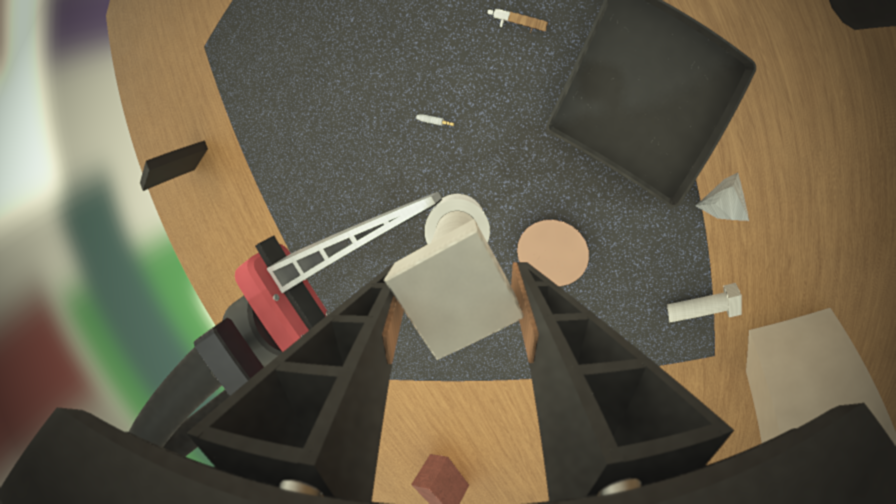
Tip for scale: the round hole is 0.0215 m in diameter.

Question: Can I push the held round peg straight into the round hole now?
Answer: Yes. It's lined up and straight, so slide it straight in.
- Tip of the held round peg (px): (457, 231)
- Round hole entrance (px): (457, 231)
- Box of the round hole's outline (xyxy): [436, 210, 478, 252]
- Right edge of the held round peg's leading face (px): (478, 231)
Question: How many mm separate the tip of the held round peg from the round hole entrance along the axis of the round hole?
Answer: Can't tell exactly from nearly end-on: about 0 to 13 mm. A look from the side would help.
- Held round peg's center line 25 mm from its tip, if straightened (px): (457, 242)
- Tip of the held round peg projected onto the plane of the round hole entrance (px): (457, 231)
